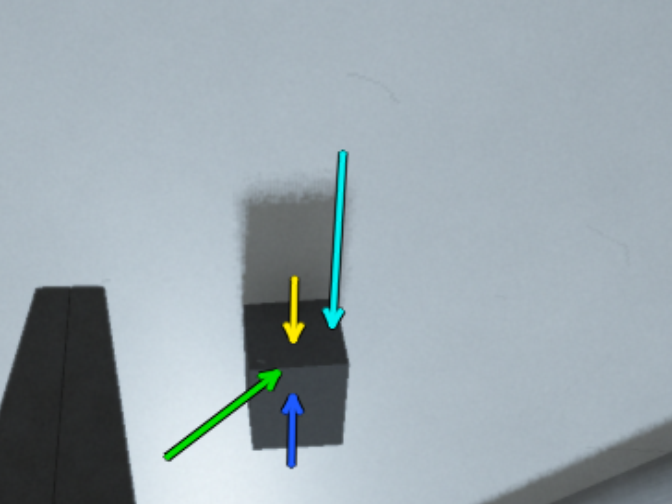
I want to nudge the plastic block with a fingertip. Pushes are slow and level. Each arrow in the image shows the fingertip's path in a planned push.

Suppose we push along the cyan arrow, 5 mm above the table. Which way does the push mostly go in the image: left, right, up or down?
down

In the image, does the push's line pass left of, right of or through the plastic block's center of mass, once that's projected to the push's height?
Right of it

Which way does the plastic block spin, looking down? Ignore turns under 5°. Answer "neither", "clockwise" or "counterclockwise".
clockwise
